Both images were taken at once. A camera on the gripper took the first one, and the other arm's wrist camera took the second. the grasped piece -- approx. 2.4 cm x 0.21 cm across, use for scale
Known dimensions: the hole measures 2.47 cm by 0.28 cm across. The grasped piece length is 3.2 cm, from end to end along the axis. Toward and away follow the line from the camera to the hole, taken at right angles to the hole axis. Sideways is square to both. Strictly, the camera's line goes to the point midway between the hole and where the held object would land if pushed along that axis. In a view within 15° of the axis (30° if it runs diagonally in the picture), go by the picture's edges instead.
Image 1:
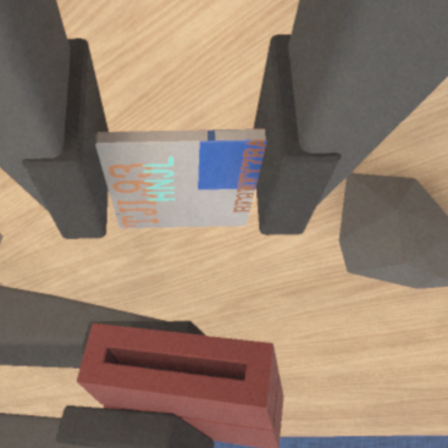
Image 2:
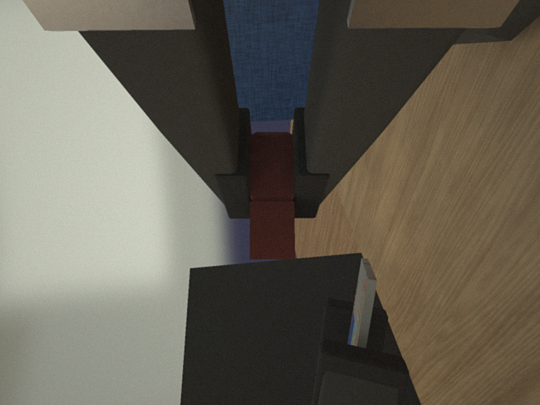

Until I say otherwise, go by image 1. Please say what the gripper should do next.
Tilt the grasped piece's back end 6° to the left and 14° further from the camera, pivoting on its leading end. Turn it 11° clockwise, as seen from its back end. Move the grasped piece 12 mm to the left and 24 mm nearer to the camera. Then guide it straight in.
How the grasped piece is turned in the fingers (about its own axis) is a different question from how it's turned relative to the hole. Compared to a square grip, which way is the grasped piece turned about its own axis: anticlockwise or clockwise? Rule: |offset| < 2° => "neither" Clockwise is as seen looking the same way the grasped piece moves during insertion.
neither
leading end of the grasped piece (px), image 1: x=182, y=222
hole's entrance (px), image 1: x=173, y=362
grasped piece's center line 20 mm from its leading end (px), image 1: x=181, y=174
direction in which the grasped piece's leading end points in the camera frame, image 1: [0.01, 0.41, 0.91]
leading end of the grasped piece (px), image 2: x=368, y=267
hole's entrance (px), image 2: x=272, y=258
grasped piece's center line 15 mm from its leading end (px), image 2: x=359, y=320
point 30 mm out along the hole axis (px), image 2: x=272, y=371
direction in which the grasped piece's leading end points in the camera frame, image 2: [0.14, -0.99, -0.07]
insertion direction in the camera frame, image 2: [0.00, -0.99, 0.15]
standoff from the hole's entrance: 2 mm
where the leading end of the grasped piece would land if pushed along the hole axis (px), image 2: x=368, y=258
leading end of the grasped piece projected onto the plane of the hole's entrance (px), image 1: x=185, y=229
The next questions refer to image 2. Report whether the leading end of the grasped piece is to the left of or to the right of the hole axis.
right
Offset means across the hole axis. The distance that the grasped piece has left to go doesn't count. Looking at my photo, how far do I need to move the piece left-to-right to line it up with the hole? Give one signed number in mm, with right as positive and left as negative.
-26 mm
